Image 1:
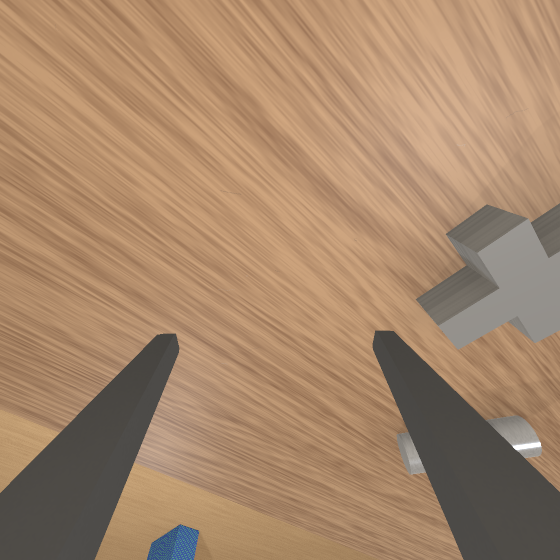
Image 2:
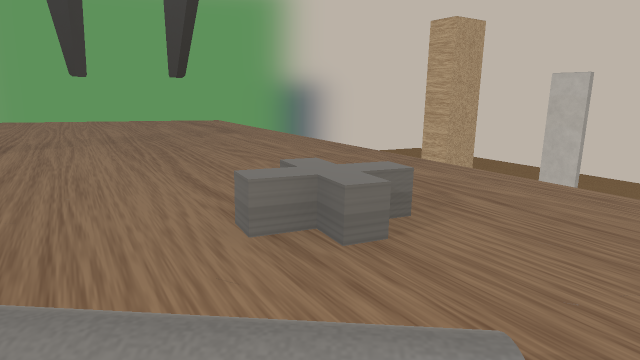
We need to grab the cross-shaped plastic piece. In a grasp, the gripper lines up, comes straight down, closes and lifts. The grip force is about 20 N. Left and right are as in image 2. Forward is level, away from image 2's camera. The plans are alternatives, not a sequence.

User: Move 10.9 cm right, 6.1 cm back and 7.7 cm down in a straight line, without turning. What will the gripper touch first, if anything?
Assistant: The cross-shaped plastic piece

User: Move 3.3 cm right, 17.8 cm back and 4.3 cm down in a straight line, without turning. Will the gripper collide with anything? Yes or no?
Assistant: No

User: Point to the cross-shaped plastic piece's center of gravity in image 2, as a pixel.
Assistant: [327, 194]

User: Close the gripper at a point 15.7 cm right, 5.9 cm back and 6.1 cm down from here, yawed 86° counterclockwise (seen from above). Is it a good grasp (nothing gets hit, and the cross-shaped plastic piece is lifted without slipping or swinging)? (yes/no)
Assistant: no

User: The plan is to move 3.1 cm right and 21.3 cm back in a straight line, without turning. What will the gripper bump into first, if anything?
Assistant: Nothing

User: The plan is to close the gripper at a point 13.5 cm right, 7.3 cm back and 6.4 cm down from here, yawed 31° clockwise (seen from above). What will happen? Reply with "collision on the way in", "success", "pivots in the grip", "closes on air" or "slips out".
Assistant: collision on the way in

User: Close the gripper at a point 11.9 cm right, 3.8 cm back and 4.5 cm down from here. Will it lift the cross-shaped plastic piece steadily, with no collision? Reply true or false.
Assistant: false

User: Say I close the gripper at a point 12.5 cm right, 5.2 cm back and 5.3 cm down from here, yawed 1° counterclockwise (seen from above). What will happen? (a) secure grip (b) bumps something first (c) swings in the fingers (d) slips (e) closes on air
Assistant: a

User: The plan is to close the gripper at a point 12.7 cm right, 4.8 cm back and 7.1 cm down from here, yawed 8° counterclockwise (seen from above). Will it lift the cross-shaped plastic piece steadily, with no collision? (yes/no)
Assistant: yes

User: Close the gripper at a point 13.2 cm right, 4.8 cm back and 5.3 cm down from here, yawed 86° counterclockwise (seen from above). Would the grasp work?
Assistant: Yes

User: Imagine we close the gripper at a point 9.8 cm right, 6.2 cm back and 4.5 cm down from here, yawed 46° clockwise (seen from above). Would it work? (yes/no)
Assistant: no

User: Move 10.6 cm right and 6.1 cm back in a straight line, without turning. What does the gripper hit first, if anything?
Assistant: Nothing
